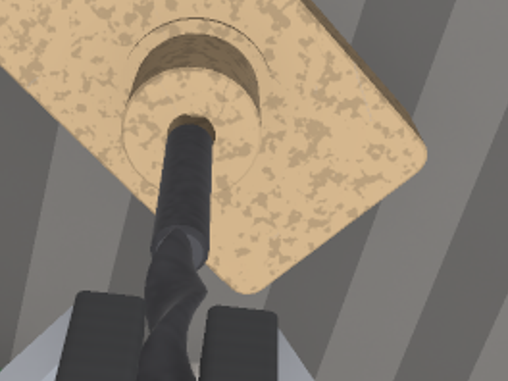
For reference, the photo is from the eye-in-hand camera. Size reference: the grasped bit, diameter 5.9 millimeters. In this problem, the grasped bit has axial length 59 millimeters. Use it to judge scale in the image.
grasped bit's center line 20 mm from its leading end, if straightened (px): (180, 216)
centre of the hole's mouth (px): (191, 135)
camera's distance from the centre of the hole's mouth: 11.3 cm
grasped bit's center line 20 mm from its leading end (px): (182, 220)
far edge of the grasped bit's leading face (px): (187, 160)
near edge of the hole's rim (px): (194, 113)
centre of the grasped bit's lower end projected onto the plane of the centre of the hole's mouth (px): (190, 140)
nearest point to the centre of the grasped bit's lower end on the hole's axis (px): (190, 138)
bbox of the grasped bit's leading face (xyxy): [171, 126, 208, 160]

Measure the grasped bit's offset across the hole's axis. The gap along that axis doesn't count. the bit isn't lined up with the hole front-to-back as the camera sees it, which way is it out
back, away from the camera
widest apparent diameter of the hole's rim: 49 px
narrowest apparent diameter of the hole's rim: 45 px
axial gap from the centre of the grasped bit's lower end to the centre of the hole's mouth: 1 mm
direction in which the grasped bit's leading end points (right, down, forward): [-0.01, -0.42, 0.91]
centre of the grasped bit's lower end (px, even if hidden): (189, 143)

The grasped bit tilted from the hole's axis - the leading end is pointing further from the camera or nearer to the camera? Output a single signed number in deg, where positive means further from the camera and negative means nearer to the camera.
-1.5

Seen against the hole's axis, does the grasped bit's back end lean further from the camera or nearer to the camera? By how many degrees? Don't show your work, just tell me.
1.5° further
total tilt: 1.7°
